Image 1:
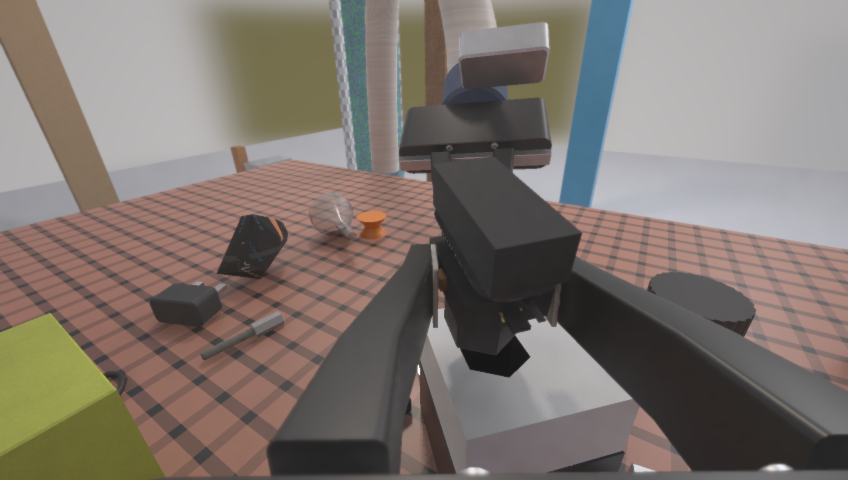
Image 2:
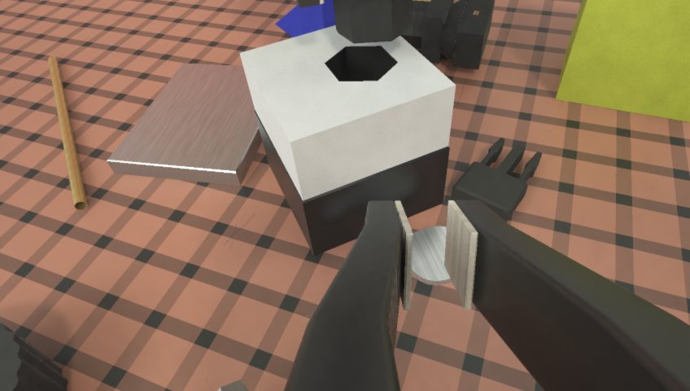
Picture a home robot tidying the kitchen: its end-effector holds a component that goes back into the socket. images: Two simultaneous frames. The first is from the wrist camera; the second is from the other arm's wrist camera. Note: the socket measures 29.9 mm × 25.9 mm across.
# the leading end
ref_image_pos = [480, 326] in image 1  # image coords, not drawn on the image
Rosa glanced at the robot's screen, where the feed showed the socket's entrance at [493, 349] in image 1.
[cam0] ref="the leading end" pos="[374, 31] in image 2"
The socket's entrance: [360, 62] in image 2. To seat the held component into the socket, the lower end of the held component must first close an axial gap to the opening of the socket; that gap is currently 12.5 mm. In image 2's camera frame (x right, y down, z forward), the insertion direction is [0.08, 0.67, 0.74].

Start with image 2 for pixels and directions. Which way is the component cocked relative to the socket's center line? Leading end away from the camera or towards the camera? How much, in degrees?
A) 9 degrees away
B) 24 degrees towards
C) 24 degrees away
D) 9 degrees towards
D
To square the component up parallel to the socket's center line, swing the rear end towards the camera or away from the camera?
towards
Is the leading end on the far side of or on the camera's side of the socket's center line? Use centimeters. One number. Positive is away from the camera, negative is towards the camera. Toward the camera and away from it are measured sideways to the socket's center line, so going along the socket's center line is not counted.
0.15
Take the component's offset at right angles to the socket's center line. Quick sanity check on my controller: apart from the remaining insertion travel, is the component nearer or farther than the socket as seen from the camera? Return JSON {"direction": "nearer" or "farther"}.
{"direction": "farther"}
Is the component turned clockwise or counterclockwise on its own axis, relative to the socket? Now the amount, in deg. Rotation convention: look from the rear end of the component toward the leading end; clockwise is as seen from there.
counterclockwise, 1 degree
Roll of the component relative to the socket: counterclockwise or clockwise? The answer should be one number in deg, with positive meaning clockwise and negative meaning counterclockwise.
-1
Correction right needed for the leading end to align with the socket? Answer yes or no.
no
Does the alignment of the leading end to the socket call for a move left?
yes
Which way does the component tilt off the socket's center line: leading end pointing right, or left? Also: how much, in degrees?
right, 1 degree
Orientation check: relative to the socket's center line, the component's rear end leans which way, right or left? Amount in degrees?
left, 1 degree
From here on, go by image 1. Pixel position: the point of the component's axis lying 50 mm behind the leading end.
[491, 218]
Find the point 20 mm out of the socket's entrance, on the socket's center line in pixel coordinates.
[496, 310]
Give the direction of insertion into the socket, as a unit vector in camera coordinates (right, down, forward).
[0.01, 0.90, 0.44]
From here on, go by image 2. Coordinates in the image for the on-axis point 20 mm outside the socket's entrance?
[358, 15]
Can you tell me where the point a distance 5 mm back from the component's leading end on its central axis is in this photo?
[373, 17]
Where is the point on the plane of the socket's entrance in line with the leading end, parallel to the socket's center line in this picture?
[374, 59]
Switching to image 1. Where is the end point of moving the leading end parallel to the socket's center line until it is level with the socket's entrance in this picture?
[478, 350]
